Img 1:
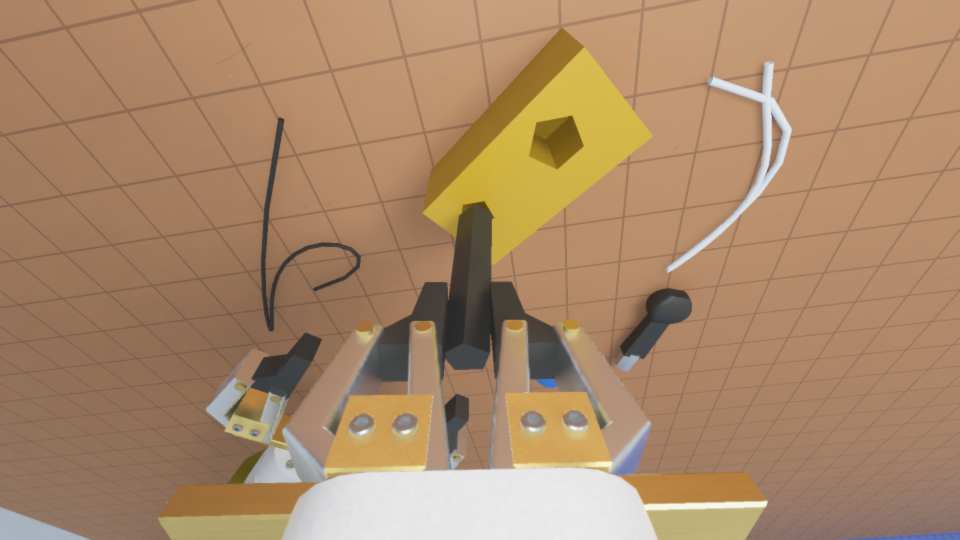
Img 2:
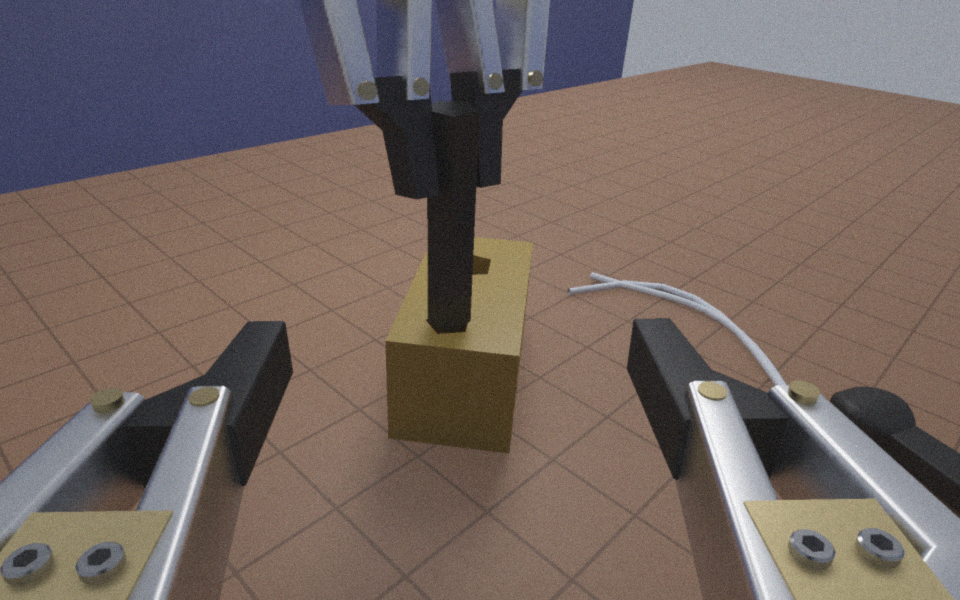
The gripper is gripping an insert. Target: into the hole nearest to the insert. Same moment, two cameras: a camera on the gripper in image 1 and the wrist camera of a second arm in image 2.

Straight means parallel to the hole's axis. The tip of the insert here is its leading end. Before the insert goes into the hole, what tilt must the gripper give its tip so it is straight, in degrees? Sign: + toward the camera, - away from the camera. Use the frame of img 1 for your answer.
-3°
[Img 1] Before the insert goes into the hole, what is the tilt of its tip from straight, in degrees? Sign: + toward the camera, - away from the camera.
+3°
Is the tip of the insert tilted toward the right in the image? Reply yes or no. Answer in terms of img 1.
yes
